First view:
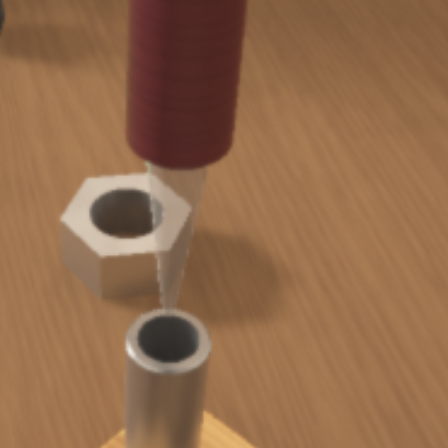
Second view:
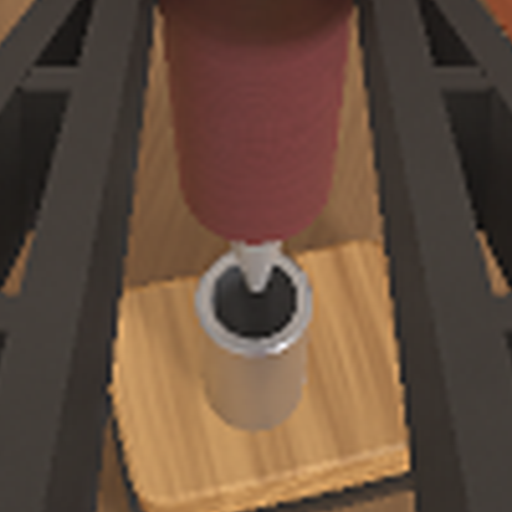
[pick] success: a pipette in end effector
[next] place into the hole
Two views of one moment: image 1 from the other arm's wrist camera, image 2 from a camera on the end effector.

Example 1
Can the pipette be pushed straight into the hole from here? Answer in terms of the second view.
Yes. It's lined up and straight, so guide it straight in.
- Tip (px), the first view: [168, 312]
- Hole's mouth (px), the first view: [168, 338]
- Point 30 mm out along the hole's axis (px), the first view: [179, 167]
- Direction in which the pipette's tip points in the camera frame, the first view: [-0.05, 0.70, 0.71]
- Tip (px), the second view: [256, 285]
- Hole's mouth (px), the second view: [254, 299]
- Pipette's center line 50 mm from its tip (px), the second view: [256, 61]
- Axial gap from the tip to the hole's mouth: 5.2 mm
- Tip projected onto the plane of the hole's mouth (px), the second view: [255, 301]
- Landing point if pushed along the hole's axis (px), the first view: [166, 338]
